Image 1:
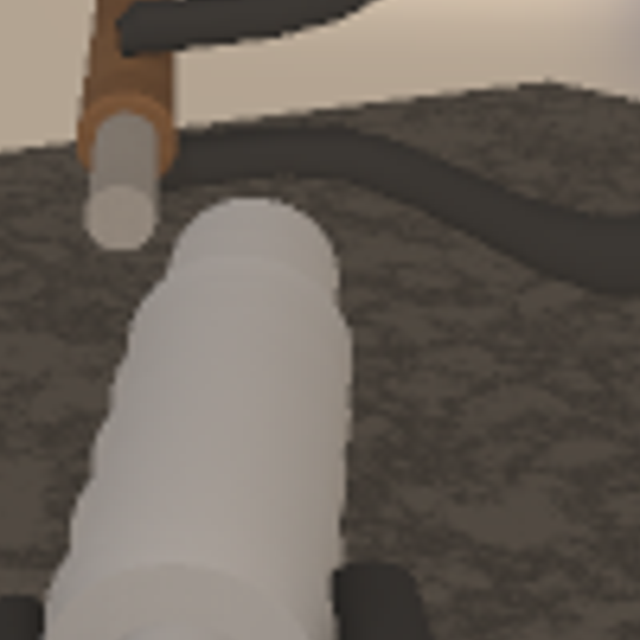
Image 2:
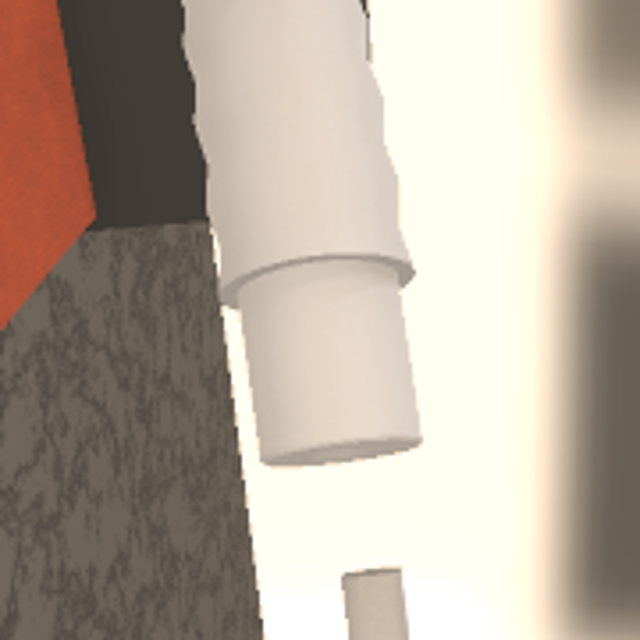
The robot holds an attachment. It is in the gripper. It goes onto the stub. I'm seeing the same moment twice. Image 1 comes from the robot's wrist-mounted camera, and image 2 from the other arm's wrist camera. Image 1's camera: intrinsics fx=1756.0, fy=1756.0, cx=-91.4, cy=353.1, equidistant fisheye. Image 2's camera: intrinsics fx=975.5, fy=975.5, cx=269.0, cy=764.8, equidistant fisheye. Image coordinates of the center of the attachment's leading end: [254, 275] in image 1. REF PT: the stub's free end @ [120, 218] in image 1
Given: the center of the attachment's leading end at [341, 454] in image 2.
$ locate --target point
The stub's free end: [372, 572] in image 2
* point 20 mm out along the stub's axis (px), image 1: [114, 303]
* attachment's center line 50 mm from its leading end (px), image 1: [198, 586]
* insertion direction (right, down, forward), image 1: [0.14, -0.44, 0.89]
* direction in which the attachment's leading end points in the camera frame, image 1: [0.24, -0.45, 0.86]
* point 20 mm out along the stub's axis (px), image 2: [348, 388]
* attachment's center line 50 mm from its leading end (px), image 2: [270, 6]
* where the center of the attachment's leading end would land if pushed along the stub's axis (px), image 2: [359, 588]
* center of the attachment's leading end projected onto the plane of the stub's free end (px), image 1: [248, 222]
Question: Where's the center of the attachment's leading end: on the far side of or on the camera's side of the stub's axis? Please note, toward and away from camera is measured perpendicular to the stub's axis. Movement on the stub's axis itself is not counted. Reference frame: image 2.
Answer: camera's side
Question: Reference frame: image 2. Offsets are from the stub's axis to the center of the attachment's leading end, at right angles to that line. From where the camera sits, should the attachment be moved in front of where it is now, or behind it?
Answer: behind
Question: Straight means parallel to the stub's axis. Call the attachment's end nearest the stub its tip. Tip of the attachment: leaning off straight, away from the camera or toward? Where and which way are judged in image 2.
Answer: Toward
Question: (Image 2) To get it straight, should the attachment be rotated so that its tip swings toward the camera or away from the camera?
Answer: Away from the camera
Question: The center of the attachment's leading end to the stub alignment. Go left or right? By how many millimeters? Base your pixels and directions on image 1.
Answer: left, 12.6 mm
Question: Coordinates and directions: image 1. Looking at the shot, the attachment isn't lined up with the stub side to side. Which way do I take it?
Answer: Left
